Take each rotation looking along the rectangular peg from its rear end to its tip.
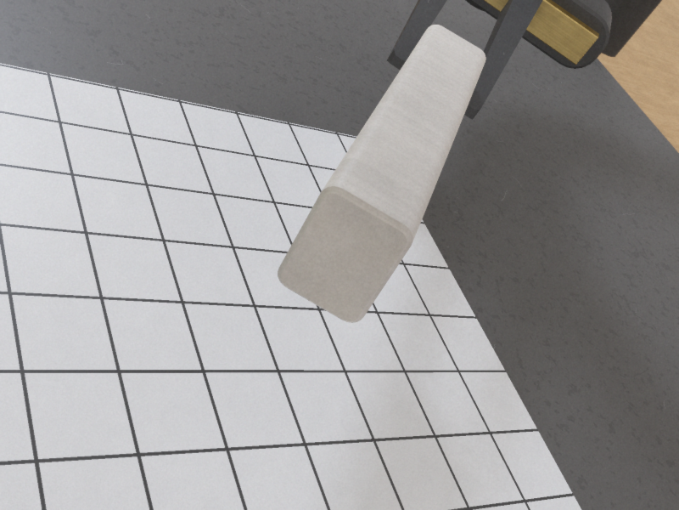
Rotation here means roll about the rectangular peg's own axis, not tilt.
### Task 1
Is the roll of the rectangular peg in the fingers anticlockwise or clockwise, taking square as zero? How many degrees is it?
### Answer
4 deg clockwise
